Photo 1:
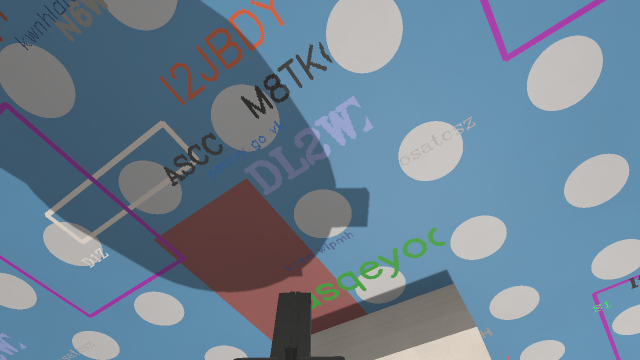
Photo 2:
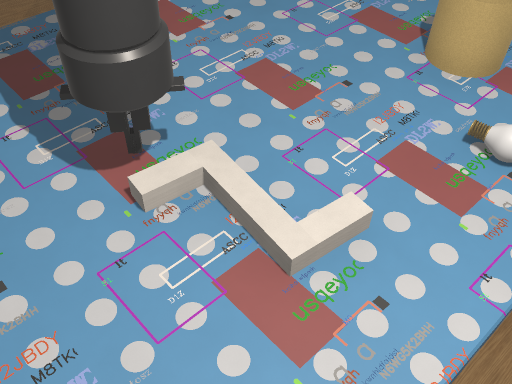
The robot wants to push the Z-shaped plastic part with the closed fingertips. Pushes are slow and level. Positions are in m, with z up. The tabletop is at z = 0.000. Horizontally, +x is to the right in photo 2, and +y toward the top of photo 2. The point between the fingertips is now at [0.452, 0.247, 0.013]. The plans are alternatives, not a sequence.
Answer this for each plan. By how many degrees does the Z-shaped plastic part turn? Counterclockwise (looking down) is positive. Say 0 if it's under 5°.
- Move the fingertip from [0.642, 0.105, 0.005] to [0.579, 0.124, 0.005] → -9
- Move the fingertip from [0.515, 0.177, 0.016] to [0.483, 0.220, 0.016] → -9
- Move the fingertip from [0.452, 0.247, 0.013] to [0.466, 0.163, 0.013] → 20
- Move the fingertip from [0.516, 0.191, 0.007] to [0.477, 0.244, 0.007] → -12
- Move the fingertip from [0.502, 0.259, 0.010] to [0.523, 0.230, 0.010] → 0
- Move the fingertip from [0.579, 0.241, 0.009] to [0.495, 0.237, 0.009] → 17
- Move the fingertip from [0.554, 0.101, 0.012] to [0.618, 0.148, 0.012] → 23
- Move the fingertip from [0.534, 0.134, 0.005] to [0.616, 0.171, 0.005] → 30
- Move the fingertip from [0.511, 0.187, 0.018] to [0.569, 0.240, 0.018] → -33
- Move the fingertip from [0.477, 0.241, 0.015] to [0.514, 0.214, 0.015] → 0
